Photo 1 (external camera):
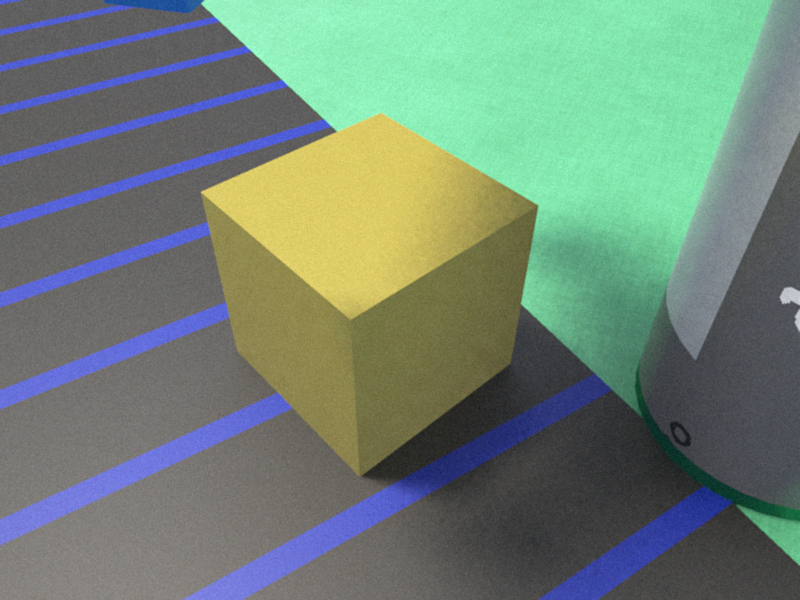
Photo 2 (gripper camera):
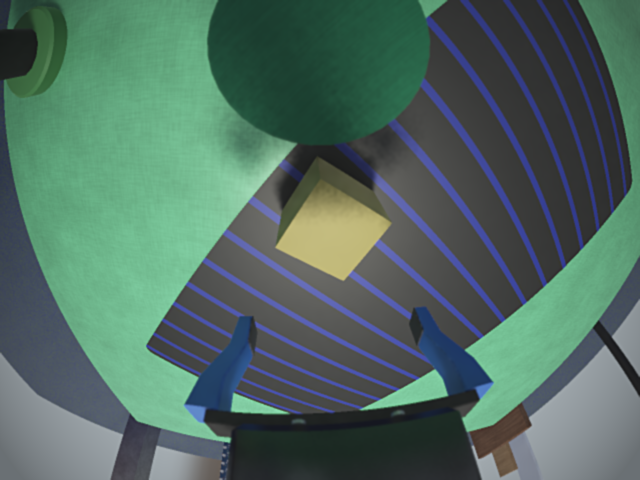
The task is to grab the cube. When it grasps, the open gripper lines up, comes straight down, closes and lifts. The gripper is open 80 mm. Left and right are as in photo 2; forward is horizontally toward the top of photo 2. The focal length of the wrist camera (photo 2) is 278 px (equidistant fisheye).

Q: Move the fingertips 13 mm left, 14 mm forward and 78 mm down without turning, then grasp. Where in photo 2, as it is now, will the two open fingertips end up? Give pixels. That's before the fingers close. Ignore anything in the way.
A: [250, 226] and [364, 222]

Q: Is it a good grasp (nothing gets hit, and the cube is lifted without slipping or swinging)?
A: No.
